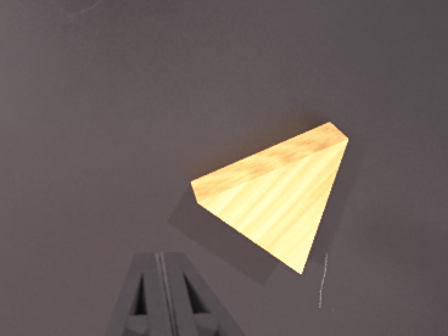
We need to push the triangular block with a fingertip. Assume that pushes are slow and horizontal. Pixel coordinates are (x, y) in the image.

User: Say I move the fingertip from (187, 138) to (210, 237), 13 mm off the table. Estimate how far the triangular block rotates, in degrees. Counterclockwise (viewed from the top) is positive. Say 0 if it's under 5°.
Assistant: 40
